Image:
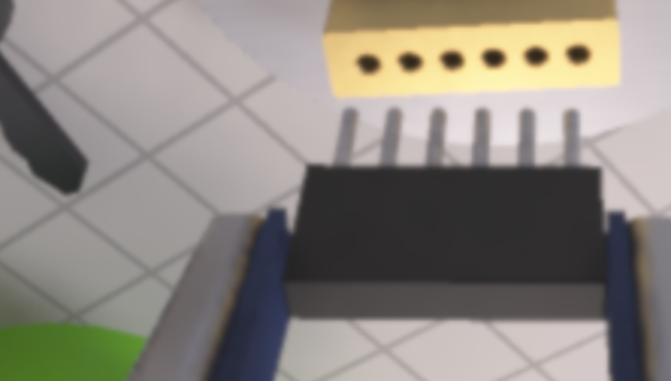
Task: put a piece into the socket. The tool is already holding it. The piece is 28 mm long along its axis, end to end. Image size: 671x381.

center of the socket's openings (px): (472, 59)
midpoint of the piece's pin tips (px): (460, 114)
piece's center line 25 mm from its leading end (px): (447, 279)
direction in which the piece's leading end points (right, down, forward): [0.02, -0.60, 0.80]
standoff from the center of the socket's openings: 9 mm
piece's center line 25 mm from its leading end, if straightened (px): (448, 279)
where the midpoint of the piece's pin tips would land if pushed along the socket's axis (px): (464, 62)

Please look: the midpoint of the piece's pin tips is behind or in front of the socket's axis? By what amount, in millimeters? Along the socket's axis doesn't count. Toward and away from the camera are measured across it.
behind, 1 mm

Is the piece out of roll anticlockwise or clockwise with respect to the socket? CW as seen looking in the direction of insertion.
clockwise

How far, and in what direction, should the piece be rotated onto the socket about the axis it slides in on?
3 degrees counterclockwise
